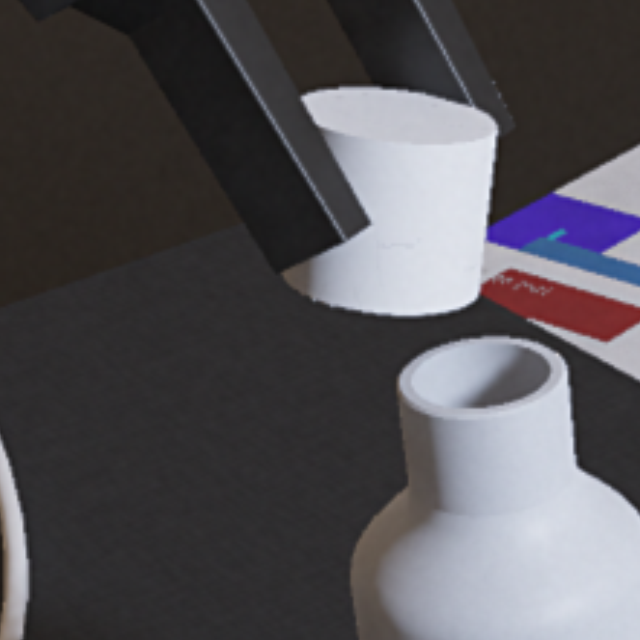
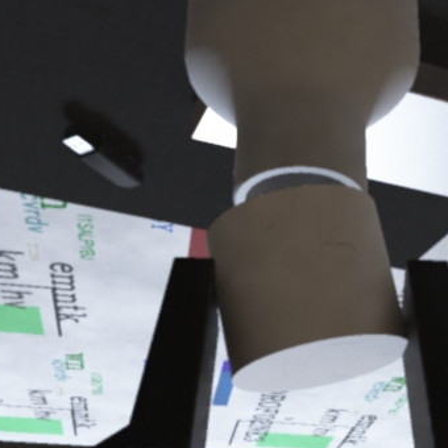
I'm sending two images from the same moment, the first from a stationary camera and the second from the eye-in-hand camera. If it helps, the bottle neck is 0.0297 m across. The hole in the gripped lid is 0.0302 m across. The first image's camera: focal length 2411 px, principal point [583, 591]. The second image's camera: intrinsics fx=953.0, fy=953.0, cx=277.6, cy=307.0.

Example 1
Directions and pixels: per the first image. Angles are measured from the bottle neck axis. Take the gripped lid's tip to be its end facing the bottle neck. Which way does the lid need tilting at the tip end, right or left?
Right
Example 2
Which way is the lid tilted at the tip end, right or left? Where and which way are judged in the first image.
Left
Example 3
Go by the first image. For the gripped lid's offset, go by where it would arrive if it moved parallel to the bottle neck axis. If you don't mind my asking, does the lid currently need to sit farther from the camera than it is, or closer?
closer
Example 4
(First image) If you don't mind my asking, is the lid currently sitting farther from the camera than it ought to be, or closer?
farther
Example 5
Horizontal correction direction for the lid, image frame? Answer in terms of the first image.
right
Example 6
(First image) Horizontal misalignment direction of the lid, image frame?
left
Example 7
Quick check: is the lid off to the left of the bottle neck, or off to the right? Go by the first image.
It's off to the left.
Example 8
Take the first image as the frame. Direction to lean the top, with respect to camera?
Toward the camera.
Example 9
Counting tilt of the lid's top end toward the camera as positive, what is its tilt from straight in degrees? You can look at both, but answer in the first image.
-6°
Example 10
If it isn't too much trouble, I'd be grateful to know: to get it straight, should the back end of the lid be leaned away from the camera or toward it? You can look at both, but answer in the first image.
Toward
